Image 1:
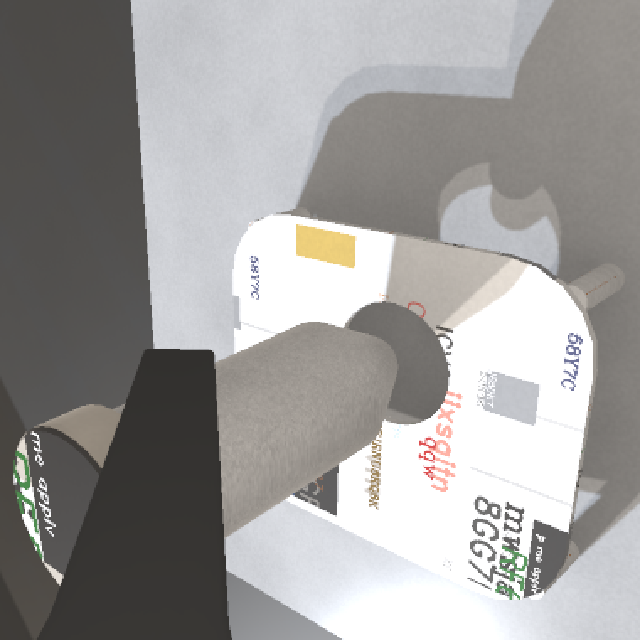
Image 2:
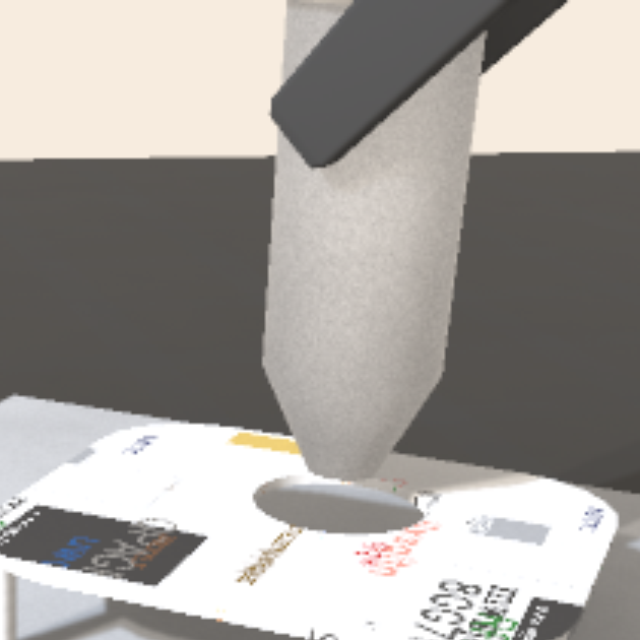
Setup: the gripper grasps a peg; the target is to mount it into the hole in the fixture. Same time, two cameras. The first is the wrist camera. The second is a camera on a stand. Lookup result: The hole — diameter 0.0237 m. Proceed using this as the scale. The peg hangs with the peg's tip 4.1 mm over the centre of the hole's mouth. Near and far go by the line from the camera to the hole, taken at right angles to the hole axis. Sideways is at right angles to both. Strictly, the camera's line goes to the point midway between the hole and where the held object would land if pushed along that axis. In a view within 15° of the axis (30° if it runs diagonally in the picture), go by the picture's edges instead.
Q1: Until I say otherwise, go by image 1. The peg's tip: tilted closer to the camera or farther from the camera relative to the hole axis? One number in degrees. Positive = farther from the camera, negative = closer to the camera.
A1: -1

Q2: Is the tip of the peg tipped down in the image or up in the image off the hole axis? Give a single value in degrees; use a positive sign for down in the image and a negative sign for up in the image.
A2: -1

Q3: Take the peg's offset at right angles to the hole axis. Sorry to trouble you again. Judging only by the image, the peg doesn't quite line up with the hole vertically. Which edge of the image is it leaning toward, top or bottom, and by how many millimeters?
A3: Top, 1.8 mm

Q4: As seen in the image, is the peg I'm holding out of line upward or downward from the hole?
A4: upward
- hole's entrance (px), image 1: [391, 364]
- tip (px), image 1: [375, 361]
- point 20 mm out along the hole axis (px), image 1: [323, 401]
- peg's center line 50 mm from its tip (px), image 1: [169, 474]
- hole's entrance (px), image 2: [339, 502]
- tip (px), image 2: [341, 468]
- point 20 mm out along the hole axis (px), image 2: [354, 356]
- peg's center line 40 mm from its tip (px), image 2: [371, 159]
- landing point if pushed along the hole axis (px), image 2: [338, 497]
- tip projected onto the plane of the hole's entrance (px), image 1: [388, 354]

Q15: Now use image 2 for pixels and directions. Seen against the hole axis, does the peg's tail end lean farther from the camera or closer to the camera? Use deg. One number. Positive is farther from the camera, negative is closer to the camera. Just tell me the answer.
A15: -1

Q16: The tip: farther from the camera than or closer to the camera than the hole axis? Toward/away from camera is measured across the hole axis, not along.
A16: farther

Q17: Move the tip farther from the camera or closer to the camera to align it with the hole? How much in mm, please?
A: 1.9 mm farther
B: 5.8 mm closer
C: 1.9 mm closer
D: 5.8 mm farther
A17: C
